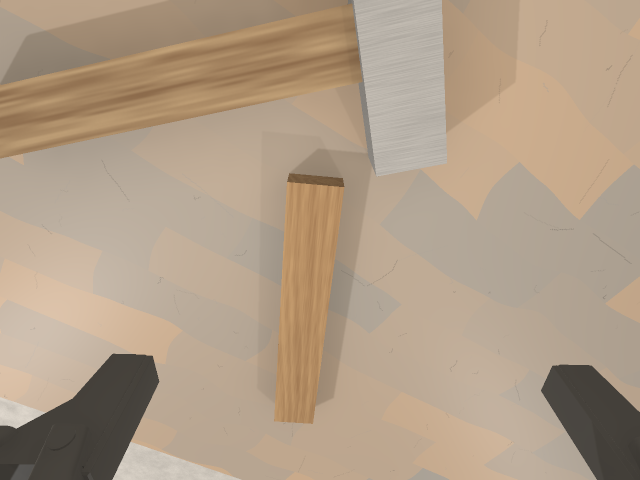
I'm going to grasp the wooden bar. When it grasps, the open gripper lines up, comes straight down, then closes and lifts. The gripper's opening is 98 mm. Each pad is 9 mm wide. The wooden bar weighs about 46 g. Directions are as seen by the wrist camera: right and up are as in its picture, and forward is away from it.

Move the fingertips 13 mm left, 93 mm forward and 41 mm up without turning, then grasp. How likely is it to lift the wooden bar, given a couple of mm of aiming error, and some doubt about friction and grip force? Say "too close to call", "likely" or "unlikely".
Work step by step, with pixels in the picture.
Open fingertips: [213, 222] and [406, 227]
Their height above the table: 24 mm
Way in: clear.
Between the pads: nothing. They close 9 mm short of it.
Answer: unlikely
